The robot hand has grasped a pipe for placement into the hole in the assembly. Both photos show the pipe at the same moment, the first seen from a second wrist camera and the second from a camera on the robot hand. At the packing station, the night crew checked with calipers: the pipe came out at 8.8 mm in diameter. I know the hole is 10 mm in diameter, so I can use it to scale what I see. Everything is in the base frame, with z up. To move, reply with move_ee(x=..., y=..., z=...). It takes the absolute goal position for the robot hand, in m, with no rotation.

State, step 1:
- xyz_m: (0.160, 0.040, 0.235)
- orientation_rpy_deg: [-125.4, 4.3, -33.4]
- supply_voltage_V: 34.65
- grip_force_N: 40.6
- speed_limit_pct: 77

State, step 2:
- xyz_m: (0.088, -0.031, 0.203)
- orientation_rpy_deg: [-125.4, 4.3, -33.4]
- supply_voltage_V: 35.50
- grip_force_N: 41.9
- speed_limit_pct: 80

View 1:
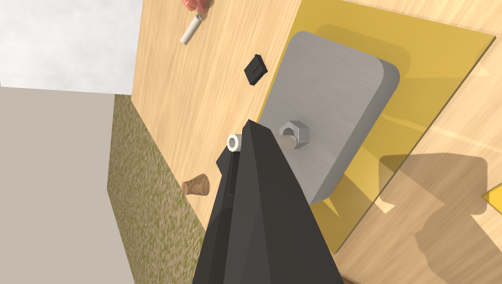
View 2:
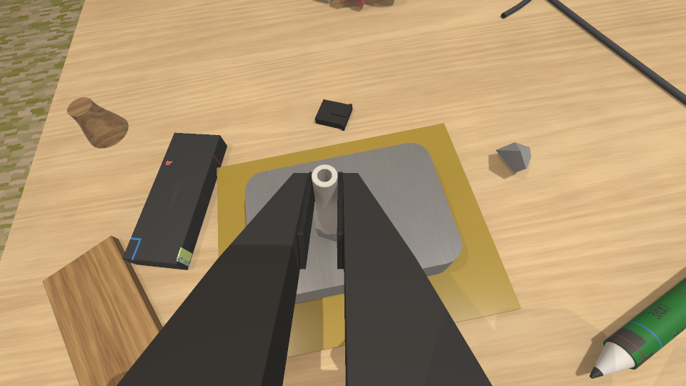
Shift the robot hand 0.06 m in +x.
move_ee(x=0.148, y=-0.031, z=0.203)
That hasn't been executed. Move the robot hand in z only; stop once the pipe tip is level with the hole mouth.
move_ee(x=0.088, y=-0.031, z=0.200)
